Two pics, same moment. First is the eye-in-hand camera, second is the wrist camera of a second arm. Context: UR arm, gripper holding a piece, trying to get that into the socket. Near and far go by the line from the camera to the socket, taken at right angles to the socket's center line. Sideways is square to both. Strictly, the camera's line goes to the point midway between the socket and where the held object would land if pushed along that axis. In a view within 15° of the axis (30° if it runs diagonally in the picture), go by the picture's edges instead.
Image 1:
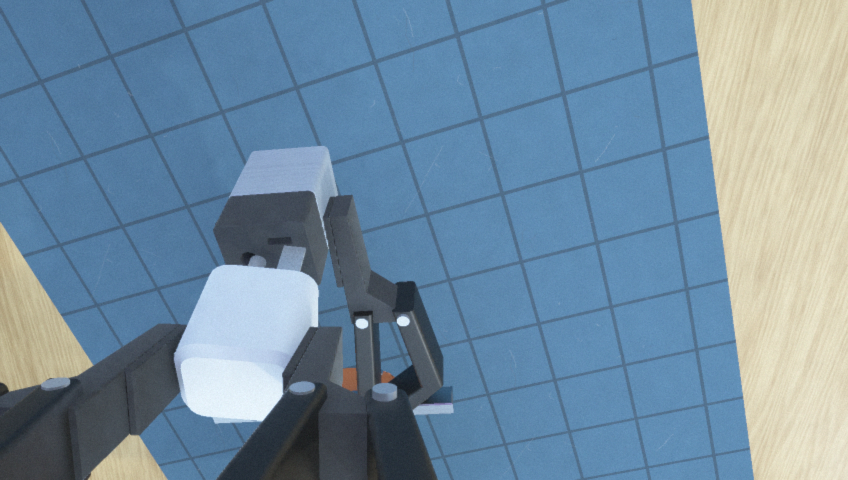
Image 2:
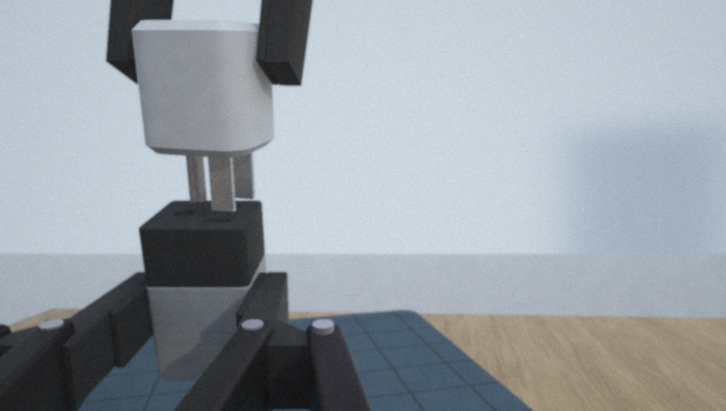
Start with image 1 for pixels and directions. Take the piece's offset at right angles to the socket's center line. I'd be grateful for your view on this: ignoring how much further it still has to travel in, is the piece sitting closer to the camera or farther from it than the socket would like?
closer

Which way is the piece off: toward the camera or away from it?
Toward the camera, 2.1 mm.

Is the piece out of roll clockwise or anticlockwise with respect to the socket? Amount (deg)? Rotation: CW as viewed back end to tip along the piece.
Clockwise, 12 degrees

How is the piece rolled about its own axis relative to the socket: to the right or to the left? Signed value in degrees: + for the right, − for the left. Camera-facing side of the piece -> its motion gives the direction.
12

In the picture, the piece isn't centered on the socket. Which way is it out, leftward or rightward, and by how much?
Rightward, 3.2 mm

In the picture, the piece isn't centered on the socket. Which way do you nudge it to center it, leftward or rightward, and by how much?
Leftward, 3.2 mm
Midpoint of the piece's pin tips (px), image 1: (278, 262)
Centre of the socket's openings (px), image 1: (268, 258)
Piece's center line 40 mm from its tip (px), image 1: (245, 364)
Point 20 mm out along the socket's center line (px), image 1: (252, 303)
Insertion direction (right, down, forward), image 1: [0.02, -0.61, 0.79]
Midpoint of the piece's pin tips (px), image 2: (217, 203)
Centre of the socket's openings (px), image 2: (204, 213)
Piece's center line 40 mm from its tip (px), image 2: (206, 55)
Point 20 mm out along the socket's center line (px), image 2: (197, 143)
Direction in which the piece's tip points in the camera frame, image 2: [-0.01, 0.95, 0.30]
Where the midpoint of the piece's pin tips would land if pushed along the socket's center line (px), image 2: (218, 212)
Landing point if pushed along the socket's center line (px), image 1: (280, 256)

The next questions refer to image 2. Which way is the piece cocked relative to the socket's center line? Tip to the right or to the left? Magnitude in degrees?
Left, 1 degree

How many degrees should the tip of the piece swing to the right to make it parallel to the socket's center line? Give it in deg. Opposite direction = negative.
1
